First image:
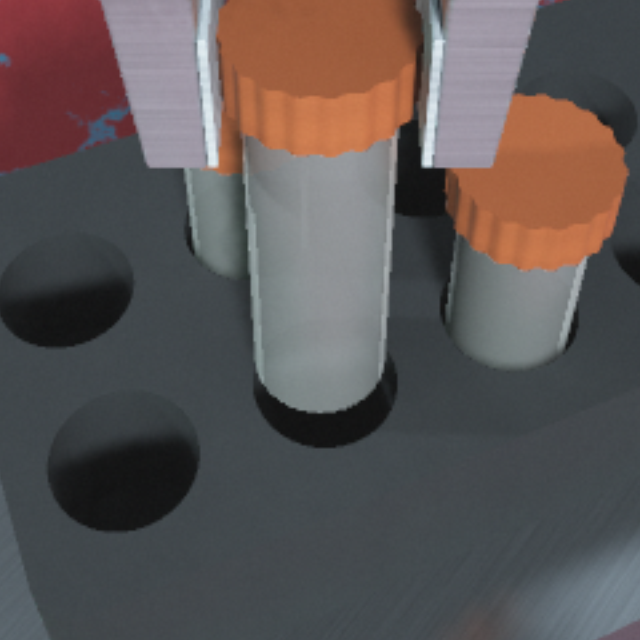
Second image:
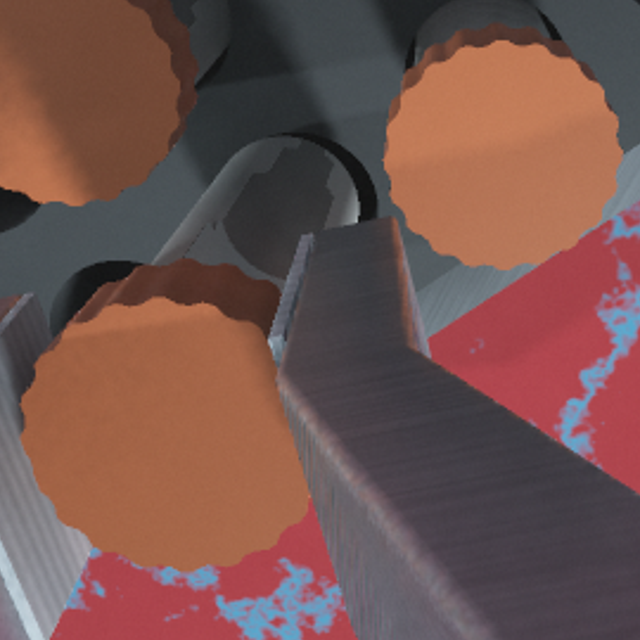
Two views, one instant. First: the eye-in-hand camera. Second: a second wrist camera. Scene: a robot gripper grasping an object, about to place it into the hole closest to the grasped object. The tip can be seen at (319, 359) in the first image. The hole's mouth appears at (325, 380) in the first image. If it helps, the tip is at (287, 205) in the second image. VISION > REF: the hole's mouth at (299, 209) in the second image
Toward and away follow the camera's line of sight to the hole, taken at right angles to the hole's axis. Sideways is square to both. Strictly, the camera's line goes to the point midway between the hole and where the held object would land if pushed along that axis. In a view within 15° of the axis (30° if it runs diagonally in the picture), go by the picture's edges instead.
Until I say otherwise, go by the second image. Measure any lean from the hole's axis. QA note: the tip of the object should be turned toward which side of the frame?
Left

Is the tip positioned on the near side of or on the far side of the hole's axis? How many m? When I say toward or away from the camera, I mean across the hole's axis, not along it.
Near side, 0.0010 m

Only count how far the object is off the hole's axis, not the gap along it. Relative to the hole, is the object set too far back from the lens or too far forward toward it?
Too far forward toward the lens, 1.0 mm.

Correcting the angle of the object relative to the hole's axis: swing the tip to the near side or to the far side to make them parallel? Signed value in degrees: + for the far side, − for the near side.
-3

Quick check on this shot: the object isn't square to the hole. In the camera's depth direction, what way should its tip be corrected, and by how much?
Toward the camera, 3°
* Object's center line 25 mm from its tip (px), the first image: (319, 241)
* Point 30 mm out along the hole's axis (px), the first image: (326, 249)
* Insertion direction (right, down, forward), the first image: [0.00, 0.70, 0.71]
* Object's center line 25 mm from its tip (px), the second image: (253, 275)
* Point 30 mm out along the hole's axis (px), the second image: (265, 310)
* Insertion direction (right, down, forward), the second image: [-0.01, -0.38, 0.93]
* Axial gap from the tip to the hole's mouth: 0.0026 m
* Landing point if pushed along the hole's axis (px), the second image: (290, 198)
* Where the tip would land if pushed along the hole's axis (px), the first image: (319, 370)

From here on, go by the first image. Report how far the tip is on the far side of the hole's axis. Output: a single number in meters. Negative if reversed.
0.0016

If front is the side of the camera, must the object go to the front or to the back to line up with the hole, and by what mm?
To the front, 1.6 mm.
